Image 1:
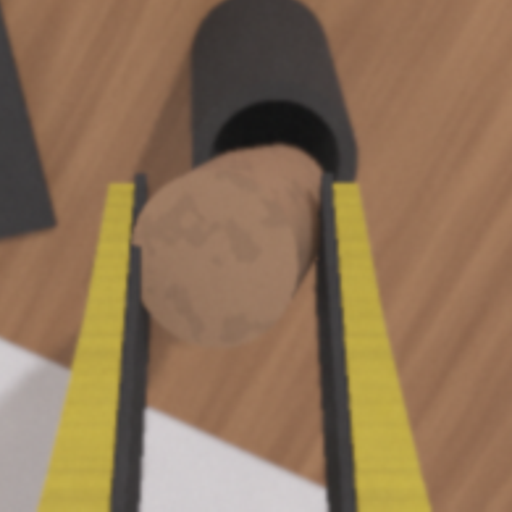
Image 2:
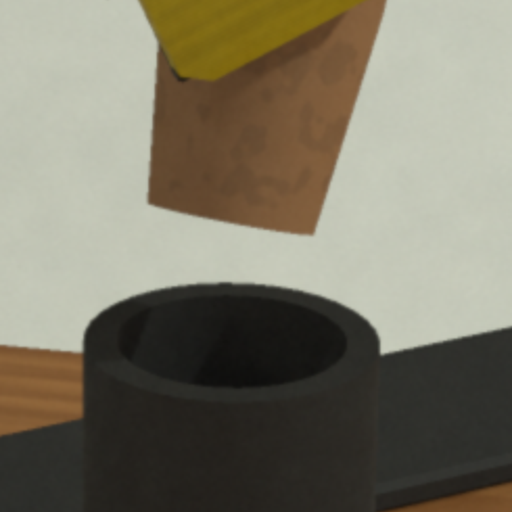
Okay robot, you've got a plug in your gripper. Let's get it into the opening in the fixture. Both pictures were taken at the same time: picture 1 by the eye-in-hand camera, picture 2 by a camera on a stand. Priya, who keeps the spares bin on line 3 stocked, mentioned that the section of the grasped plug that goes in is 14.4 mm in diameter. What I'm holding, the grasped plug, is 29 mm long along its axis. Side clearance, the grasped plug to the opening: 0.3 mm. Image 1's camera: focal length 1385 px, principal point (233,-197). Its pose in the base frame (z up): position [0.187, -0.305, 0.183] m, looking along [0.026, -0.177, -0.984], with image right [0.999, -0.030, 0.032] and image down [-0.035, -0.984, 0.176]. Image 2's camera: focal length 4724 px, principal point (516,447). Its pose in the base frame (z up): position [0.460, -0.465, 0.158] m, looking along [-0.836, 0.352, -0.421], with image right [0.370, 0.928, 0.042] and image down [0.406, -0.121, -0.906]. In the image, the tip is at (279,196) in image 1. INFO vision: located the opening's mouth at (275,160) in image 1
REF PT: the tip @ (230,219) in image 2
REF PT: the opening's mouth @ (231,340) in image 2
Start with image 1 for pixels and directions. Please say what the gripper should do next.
Tilt the plug's back end 13° right and 17° away from the camera, pivoting on its tip. Then slide it straight in.
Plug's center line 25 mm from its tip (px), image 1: (224,248)
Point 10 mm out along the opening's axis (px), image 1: (280,200)
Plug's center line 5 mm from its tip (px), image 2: (245,142)
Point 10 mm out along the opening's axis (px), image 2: (234,197)
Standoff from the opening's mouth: 8.6 mm
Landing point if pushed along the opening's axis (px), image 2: (228,341)
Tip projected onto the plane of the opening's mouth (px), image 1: (275,162)
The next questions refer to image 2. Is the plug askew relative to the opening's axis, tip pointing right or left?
Left
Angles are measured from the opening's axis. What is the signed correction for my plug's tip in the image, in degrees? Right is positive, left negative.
10°
